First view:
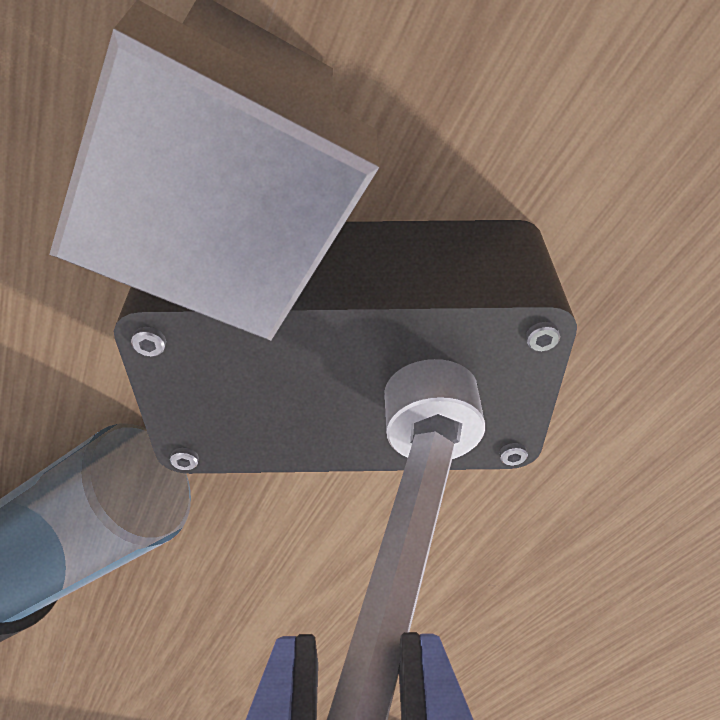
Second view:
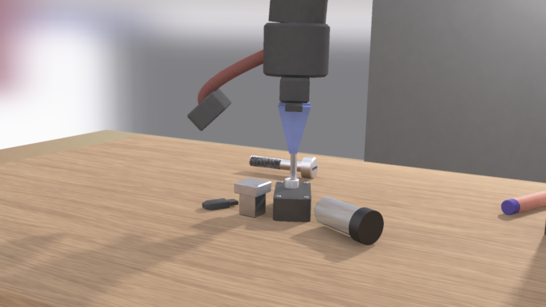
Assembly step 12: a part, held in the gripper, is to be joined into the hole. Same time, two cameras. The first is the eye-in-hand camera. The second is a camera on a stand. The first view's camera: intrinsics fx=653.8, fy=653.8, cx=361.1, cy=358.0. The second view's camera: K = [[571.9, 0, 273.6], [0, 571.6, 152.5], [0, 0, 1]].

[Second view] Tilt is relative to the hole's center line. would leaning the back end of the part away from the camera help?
yes
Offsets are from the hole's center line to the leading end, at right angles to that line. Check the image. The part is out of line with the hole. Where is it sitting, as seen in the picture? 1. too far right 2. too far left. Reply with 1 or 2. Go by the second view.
1
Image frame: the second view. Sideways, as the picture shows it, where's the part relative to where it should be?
Too far right
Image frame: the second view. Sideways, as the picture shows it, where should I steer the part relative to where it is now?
Further left
